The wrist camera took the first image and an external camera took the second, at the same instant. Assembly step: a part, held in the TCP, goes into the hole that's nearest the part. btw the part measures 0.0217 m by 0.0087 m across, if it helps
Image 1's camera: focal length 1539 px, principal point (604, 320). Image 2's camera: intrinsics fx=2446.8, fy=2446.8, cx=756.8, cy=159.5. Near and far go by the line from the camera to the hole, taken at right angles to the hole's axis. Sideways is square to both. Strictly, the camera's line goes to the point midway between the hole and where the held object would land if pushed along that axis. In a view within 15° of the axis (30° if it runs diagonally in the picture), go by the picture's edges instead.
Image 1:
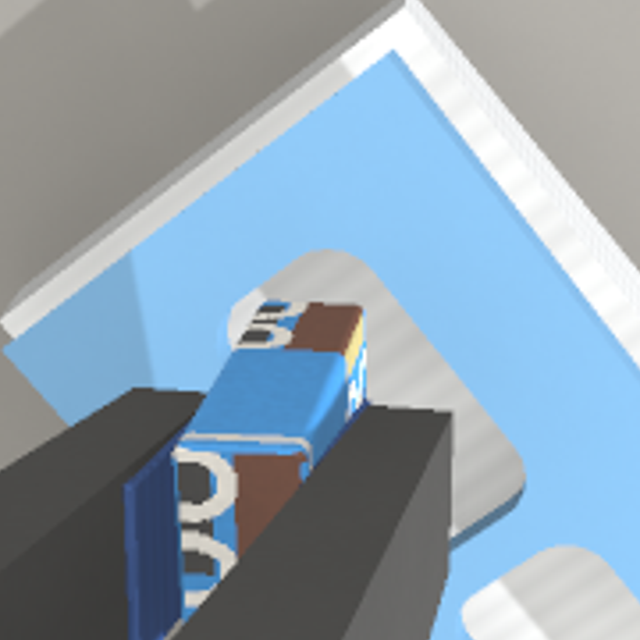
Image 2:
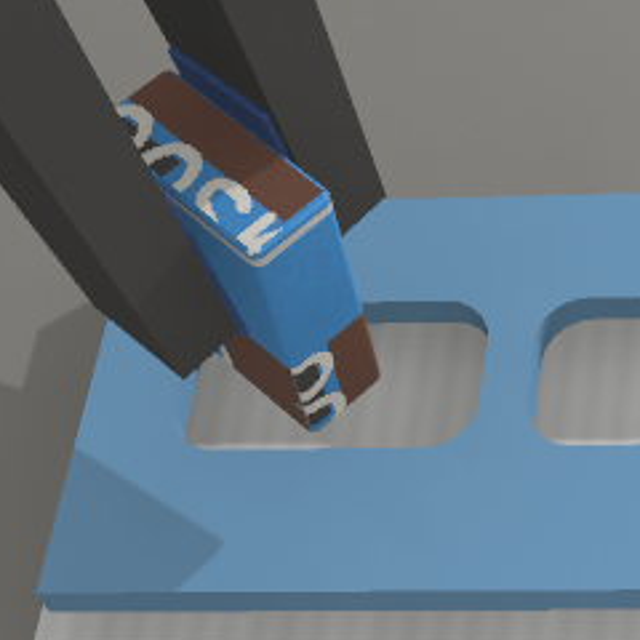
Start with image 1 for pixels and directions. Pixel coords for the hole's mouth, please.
(372, 412)
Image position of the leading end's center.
(315, 423)
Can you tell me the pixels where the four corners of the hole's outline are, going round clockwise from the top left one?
(193, 334), (338, 227), (547, 487), (403, 583)
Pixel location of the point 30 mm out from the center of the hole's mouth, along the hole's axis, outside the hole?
(290, 568)
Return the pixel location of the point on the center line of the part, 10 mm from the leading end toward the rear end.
(293, 477)
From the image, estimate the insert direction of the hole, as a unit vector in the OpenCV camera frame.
[0.05, -0.31, 0.95]
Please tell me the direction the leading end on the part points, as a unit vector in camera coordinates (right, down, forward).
[0.00, -0.36, 0.93]
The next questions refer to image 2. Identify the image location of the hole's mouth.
(331, 374)
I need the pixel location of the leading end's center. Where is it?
(272, 342)
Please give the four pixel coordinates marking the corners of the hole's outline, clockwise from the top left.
(198, 305), (493, 299), (472, 446), (164, 450)
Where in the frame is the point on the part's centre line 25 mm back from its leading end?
(215, 175)
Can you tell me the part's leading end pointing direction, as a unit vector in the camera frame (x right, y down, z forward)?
[0.04, 0.62, 0.78]
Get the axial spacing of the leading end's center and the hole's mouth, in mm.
7.7 mm
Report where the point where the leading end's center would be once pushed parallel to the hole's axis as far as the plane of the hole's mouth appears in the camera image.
(293, 387)
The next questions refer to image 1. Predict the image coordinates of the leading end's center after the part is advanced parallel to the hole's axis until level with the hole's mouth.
(335, 390)
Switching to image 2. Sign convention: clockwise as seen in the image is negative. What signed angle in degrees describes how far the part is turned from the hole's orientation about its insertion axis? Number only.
-39
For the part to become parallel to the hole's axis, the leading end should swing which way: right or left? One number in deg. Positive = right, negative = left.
4
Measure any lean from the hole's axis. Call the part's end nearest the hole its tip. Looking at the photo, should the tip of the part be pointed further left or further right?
It should be pointed further right.
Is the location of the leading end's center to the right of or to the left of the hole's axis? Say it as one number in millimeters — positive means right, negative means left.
-3.7
